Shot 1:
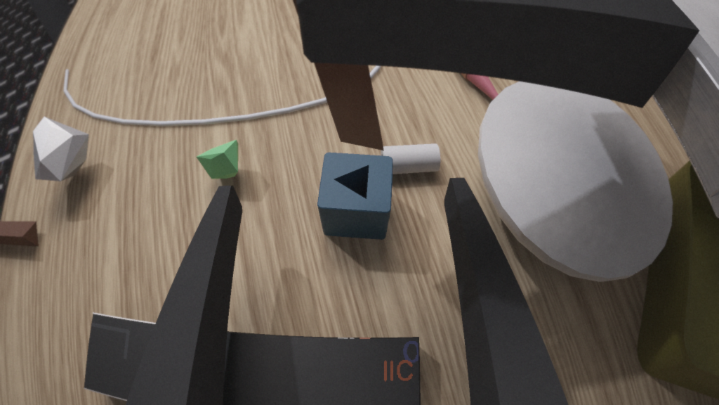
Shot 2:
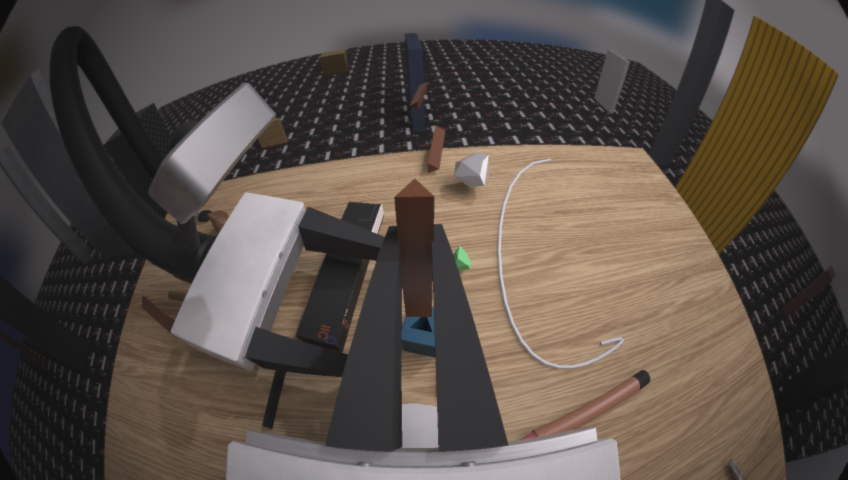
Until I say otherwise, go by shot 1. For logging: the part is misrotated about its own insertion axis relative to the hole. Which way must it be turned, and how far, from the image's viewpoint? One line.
clockwise 14.2 degrees
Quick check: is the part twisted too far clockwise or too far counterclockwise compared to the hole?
counterclockwise
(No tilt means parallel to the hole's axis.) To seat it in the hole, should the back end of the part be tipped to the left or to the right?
right
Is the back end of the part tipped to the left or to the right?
left
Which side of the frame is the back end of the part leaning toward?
Left
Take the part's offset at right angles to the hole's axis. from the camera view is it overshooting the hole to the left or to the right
to the right
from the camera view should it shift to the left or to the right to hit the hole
to the left
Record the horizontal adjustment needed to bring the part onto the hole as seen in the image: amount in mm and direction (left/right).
3.6 mm left
